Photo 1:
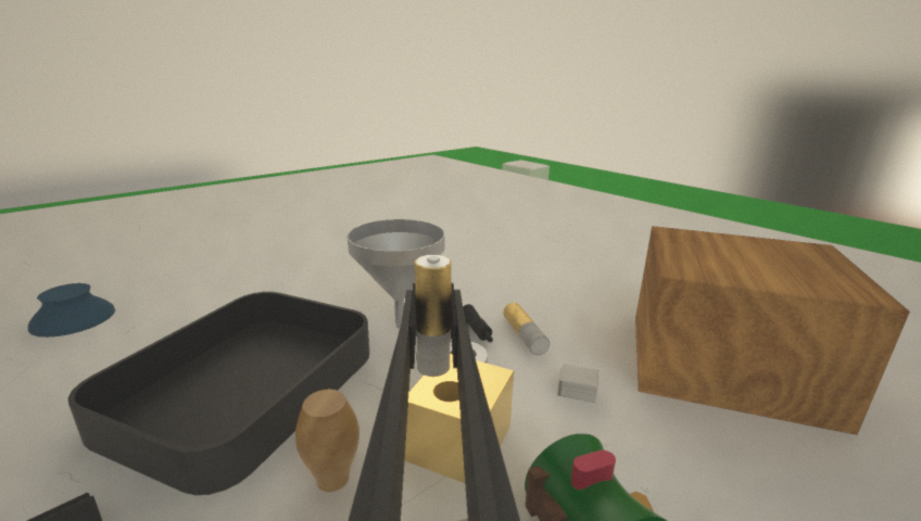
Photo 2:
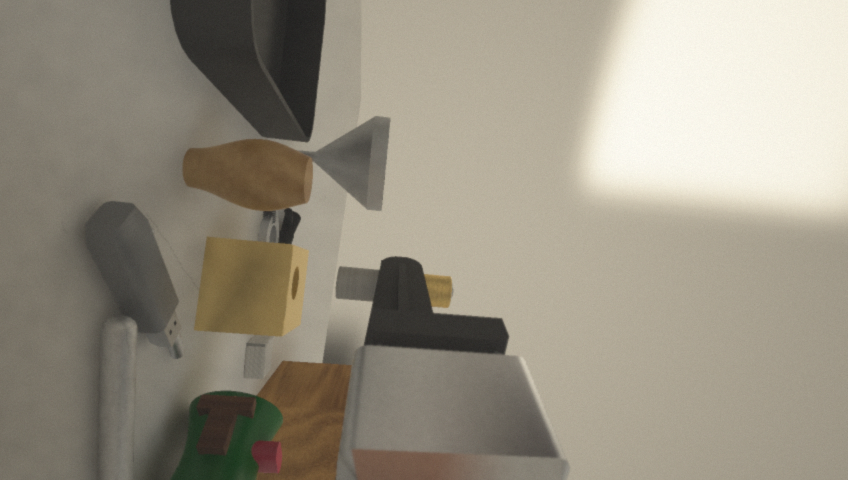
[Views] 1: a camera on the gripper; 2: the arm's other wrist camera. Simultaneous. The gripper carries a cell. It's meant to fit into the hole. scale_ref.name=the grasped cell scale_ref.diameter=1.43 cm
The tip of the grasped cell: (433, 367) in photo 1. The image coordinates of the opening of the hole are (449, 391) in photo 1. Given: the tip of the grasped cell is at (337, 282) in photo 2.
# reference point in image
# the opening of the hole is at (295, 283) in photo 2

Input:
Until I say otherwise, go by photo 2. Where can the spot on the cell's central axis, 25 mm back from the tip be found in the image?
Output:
(394, 287)
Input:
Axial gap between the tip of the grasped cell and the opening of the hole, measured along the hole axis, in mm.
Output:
20 mm
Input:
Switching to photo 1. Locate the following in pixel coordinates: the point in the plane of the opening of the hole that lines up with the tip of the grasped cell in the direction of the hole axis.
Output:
(433, 404)
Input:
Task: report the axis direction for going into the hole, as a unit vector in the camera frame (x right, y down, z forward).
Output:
[-0.02, 0.93, 0.38]
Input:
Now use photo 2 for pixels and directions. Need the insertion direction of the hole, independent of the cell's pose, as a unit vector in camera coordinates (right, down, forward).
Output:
[-0.99, -0.10, -0.10]
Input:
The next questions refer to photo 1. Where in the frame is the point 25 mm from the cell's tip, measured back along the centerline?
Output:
(433, 316)
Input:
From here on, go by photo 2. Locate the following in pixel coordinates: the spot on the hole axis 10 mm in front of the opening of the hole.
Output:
(317, 284)
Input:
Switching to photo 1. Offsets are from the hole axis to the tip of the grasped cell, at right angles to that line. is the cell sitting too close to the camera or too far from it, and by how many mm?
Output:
too close to the camera, 9 mm
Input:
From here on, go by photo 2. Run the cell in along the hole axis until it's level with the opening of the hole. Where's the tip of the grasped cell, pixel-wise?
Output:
(291, 278)
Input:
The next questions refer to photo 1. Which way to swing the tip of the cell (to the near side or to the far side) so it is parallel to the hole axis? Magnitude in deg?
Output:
0°
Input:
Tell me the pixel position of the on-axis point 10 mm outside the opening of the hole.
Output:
(449, 373)
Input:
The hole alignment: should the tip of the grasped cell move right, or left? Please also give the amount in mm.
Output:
7 mm right
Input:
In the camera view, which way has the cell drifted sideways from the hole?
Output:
To the left
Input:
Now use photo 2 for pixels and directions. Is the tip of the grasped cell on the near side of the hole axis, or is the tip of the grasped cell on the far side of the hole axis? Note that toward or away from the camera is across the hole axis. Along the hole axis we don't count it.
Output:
Near side
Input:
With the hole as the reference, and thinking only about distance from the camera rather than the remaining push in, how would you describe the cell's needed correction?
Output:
Further from the camera
